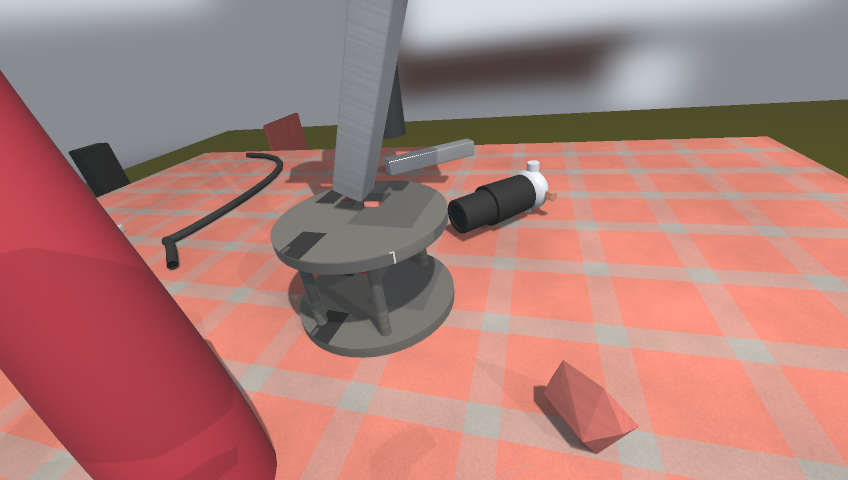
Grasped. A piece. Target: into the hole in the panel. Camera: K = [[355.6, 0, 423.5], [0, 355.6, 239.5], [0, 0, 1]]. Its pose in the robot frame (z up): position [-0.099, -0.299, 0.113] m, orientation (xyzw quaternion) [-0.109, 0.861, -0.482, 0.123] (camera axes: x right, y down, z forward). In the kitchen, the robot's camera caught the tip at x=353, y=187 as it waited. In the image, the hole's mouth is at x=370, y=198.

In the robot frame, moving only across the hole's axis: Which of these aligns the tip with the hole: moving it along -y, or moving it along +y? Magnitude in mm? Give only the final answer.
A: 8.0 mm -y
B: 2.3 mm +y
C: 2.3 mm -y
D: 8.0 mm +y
A
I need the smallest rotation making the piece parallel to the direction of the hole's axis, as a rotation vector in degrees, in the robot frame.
[7, 23, 0]
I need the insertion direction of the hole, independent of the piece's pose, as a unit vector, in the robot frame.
[0.00, 0.00, -1.00]
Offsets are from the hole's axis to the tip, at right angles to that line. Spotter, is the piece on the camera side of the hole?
Yes
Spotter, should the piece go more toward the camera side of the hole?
No
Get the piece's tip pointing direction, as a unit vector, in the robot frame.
[0.39, -0.11, -0.91]
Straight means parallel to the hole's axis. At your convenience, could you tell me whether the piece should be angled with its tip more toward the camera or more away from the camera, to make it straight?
Toward
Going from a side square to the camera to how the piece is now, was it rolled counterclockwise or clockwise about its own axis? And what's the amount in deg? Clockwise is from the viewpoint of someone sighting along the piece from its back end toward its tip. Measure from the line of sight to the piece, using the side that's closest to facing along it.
clockwise, 23 degrees
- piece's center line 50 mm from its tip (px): x=369, y=72
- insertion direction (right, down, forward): [0.11, 0.86, 0.51]
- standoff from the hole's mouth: 8.9 mm
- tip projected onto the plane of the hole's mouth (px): x=357, y=206
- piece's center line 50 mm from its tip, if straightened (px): x=325, y=61
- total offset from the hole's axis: 8.4 mm
